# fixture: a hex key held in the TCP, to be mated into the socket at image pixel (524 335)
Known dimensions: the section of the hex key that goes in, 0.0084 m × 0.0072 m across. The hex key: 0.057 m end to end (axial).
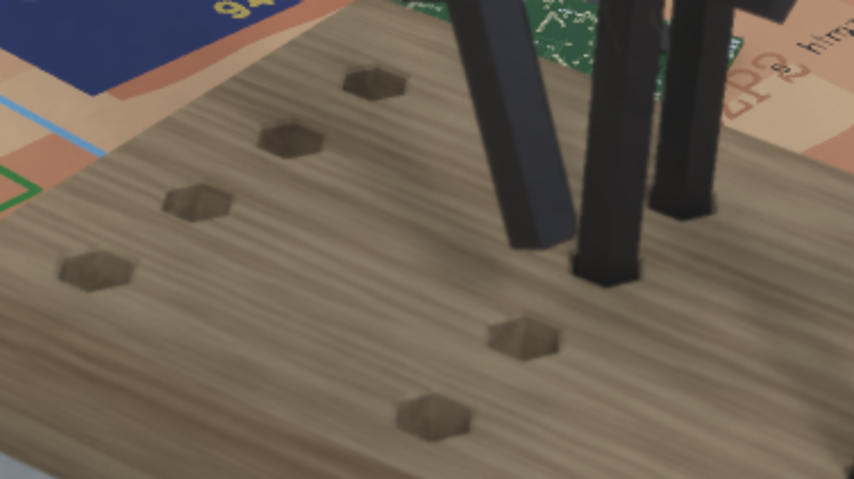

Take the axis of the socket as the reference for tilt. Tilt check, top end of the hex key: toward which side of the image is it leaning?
Left

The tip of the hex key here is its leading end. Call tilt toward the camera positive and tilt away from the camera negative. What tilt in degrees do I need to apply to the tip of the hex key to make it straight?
-9.2°

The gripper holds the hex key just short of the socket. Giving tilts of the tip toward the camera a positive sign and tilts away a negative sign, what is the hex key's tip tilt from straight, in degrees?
+9.2°

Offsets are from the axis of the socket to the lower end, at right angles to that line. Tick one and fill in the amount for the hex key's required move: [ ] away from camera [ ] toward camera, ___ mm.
Away from camera, 8.0 mm

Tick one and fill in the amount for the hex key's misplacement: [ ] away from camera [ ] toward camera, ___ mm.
Toward camera, 8.0 mm

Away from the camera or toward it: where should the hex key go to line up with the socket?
Away from it

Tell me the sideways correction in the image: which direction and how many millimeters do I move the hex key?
Left, 1.4 mm
